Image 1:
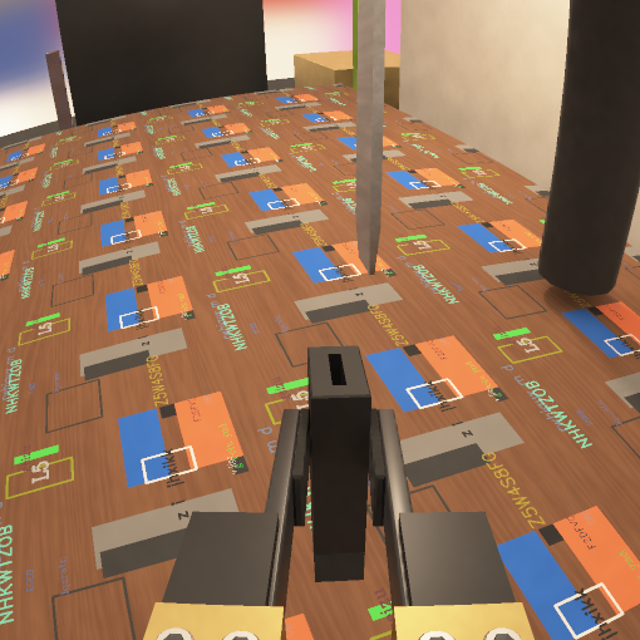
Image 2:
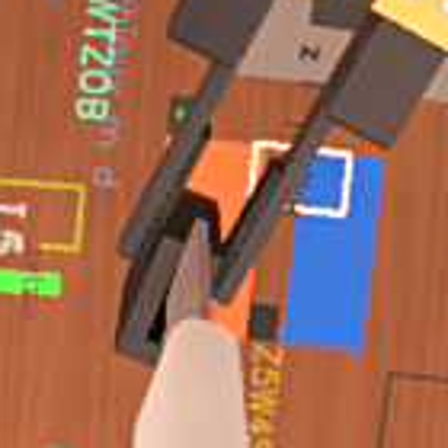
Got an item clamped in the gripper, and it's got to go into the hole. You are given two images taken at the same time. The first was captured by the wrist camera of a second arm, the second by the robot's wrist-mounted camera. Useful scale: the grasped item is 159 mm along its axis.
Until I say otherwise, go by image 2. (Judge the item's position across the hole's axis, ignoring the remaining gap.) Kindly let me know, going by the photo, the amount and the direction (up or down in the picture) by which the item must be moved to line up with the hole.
Down, 18.1 mm

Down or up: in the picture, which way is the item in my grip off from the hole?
up

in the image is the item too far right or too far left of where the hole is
too far right

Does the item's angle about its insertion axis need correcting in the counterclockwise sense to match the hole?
No.

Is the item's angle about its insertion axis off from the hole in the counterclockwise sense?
Yes.
